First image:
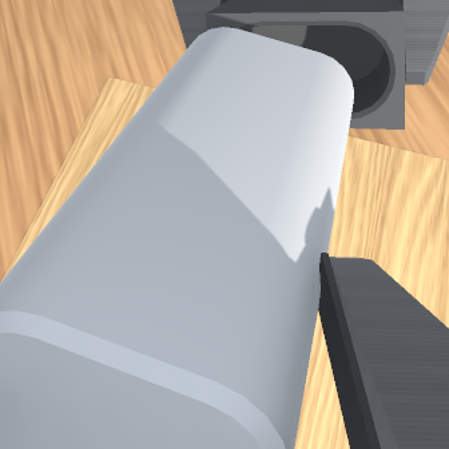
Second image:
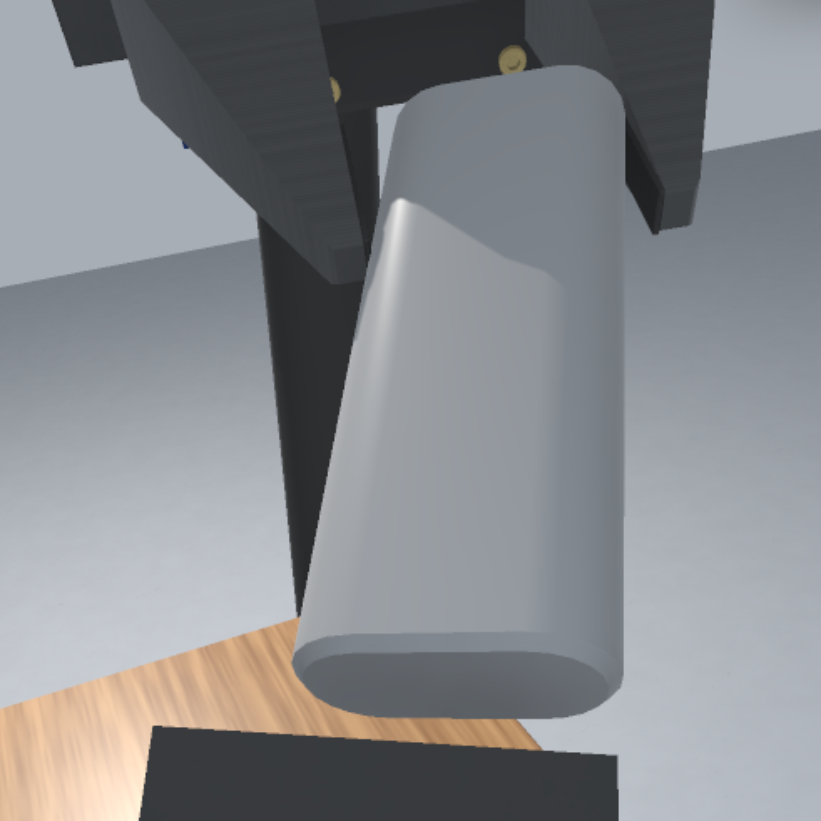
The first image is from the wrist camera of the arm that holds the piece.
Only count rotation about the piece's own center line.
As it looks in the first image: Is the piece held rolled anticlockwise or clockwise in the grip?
Clockwise
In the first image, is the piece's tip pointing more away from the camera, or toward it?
Away
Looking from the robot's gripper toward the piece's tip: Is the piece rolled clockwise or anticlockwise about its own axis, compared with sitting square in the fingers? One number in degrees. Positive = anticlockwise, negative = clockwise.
-10
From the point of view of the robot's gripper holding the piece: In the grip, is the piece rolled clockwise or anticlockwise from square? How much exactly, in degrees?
Clockwise, 10 degrees
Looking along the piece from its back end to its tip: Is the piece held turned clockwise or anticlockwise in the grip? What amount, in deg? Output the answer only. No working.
Clockwise, 10 degrees
